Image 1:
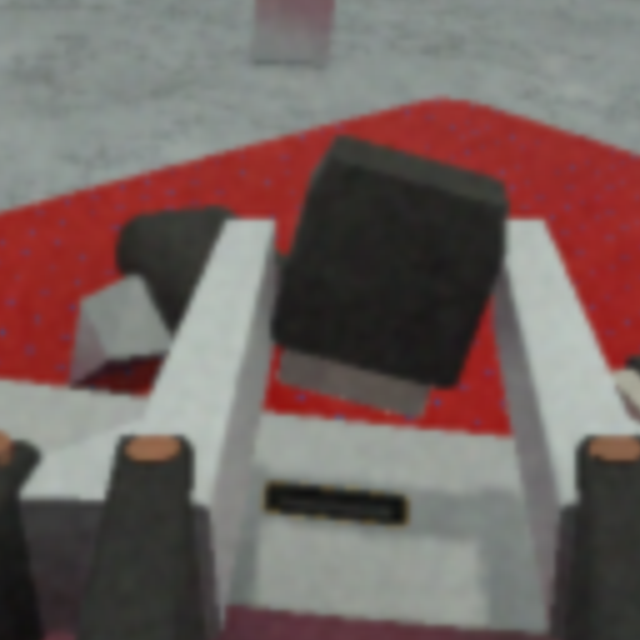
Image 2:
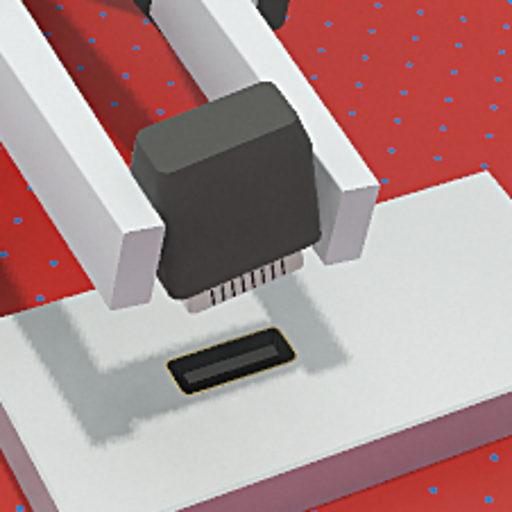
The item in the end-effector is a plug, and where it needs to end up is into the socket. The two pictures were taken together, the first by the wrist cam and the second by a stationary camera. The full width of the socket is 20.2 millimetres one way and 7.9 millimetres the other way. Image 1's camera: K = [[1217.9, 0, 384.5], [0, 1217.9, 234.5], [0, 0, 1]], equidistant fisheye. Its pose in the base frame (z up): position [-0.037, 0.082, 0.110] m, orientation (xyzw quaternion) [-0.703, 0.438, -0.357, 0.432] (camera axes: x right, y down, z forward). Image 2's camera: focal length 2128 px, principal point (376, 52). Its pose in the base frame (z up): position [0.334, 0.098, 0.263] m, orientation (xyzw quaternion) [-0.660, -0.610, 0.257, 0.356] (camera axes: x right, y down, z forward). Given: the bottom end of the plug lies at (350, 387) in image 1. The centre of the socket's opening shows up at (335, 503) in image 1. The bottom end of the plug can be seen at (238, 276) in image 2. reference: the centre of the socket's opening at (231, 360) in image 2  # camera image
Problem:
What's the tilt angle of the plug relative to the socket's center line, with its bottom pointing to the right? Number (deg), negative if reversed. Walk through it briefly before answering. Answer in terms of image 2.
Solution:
Bottom at (238, 276)
30 mm back along its center line: (218, 137)
If it were straight, that would be at (250, 128)
The difference has a component of 30.5 px to the left
At about 6.86 px/mm, that's 30.5 / 6.86 = 4.4 mm
Its top leans asin(4.4 / 30) = 8° that way, so its bottom points to the right
Answer: 8
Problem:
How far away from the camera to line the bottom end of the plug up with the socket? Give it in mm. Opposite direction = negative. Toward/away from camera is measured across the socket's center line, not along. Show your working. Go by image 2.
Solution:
Image 2: bottom at (238, 276), socket at (231, 360)
Image 1: bottom at (350, 387), socket at (335, 503)
Let g be the gap along the axis, d the offset away from image 2's camera, and s the offset to the right in image 2
s ≈ 0.1 mm
In image 2 it looks 13.0 mm out along the axis: 0.69 g + 0.73 d = 13.0
In image 1 it looks 15.6 mm out along the axis: 0.82 g - 0.51 d + 0.25 s = 15.6
Solving: g = 18.9 mm, d = -0.1 mm
Answer: 0.1
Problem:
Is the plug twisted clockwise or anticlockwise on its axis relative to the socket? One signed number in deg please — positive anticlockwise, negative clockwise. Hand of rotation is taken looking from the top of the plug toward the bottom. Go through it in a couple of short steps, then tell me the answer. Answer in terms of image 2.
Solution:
Across its bottom, its midline runs from (180, 301) to (295, 251)
Matched to the socket, that would run from (180, 301) to (295, 251)
So it's rolled about 0°
Answer: 0
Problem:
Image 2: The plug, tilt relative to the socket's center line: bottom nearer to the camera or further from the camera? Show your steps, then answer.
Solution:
If it were straight, the plug would be seen about 46° from end-on
It's seen about 43° from end-on
Its top leans 46 - 43 = 3° nearer to the camera, so its bottom points further from the camera
Answer: Further
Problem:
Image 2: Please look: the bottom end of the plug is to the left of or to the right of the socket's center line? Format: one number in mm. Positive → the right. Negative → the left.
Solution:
0.1
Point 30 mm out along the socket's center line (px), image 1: (360, 314)
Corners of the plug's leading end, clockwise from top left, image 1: (280, 355), (420, 391), (422, 420), (276, 383)
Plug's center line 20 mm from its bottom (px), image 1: (392, 256)
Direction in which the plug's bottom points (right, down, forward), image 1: [-0.28, 0.88, 0.37]
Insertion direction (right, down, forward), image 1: [-0.12, 0.92, 0.37]
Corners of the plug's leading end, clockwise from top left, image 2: (170, 285), (284, 236), (306, 267), (190, 317)
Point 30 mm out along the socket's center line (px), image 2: (242, 223)
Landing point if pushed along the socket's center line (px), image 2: (232, 360)
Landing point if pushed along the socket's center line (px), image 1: (335, 503)
